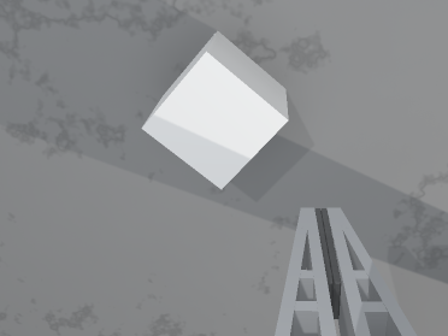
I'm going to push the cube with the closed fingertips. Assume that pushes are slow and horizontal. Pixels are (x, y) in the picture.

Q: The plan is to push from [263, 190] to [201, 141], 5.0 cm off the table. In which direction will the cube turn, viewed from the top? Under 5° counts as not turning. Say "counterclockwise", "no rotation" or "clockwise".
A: clockwise
